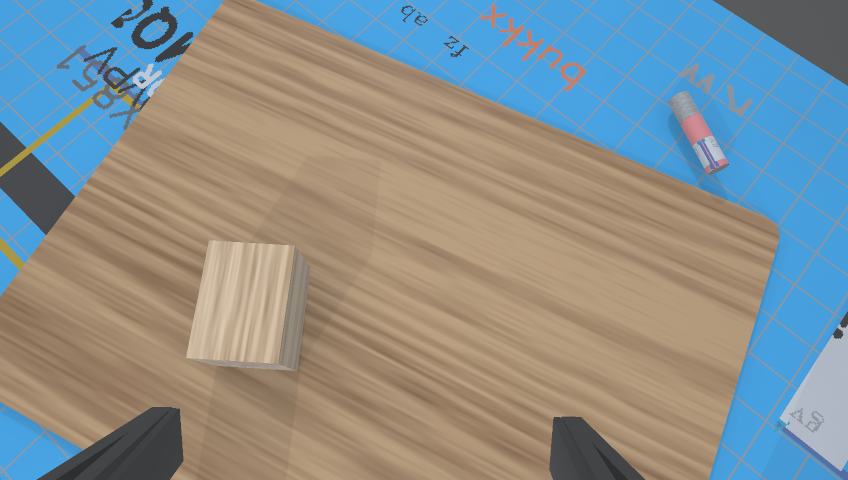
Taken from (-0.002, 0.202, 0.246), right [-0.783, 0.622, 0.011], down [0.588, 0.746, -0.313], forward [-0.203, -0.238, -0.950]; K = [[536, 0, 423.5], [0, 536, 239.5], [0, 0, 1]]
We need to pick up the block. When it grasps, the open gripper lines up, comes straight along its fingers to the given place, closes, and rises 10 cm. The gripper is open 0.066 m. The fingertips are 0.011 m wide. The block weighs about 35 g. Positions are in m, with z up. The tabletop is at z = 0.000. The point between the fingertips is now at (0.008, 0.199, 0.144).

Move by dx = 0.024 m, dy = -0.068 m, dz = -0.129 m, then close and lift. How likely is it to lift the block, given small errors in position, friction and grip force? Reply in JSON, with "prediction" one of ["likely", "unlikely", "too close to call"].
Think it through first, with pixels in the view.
Open fingertips: (176, 329) and (330, 332)
Their height above the table: 0.015 m
Way in: clear.
The fingers overlap it by 0.024 m from their tips.
Width at the pads: 0.035 m
Once gripped, the pads press on it head-on.
Weight: about 35 g
Center of mass: (254, 308)
The pads can hold that.
Answer: {"prediction": "likely"}

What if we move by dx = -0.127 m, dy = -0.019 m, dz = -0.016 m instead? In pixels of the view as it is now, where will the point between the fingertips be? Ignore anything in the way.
(717, 56)
